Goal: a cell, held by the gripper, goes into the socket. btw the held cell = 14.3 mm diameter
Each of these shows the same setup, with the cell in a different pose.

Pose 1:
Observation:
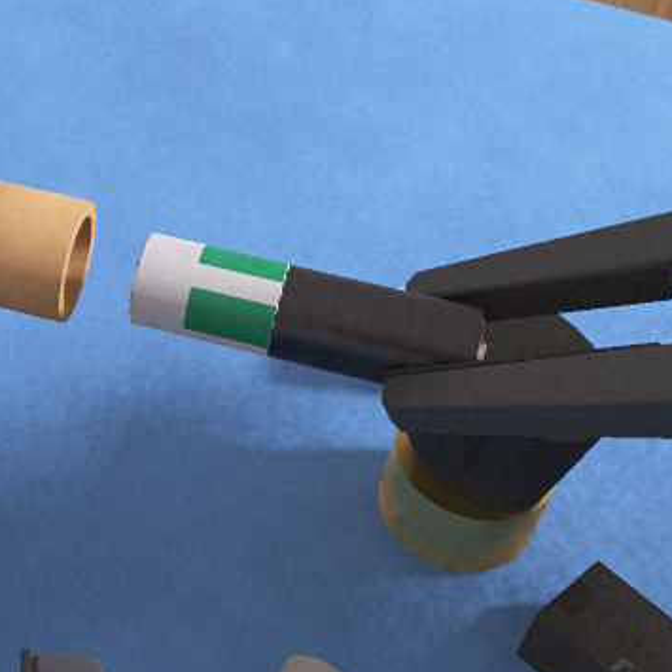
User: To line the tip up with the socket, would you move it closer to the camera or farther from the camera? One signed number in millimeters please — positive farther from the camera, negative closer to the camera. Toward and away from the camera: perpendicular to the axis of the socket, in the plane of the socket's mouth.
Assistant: 0.0
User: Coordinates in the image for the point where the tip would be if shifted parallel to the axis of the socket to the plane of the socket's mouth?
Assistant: [77, 262]

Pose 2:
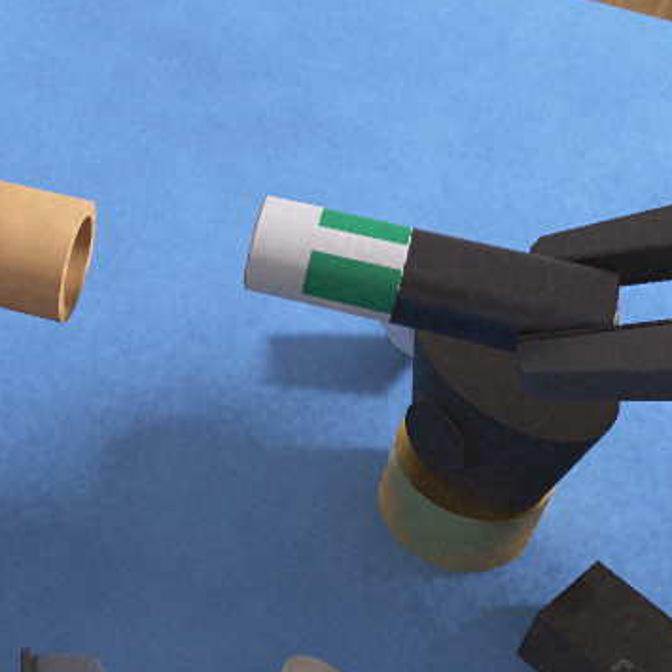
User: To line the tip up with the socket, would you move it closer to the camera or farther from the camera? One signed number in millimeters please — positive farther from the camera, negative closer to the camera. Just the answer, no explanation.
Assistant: 2.8
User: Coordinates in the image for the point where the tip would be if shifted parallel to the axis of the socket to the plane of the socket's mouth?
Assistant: [88, 204]

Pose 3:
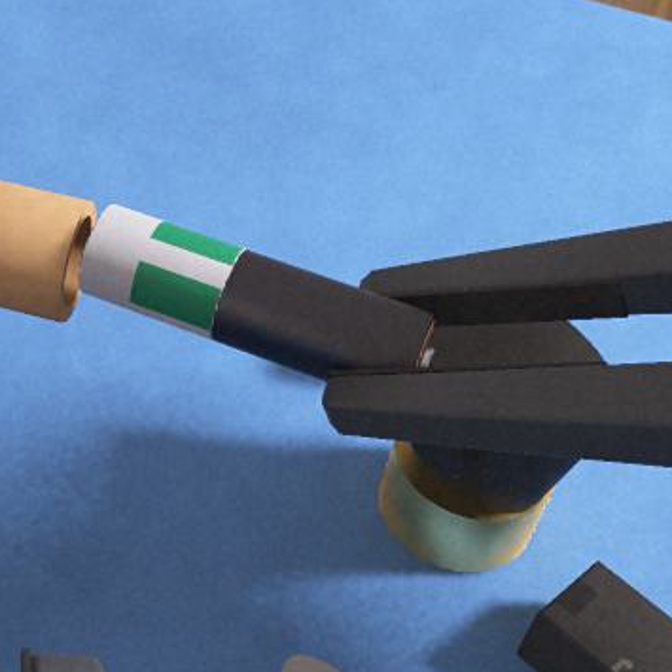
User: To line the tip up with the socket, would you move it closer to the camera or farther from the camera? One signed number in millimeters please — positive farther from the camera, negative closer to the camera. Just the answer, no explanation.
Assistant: 4.0
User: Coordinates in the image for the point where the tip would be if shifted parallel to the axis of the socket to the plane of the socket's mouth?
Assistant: [77, 243]

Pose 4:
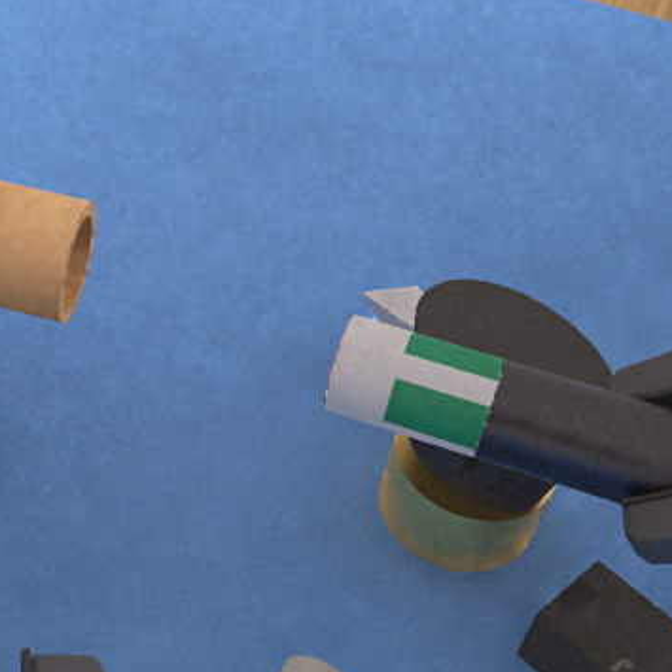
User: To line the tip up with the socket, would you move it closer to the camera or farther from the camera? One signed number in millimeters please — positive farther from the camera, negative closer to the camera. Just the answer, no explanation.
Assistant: 7.1
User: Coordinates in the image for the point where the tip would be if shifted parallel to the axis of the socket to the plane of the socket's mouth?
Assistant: [61, 293]
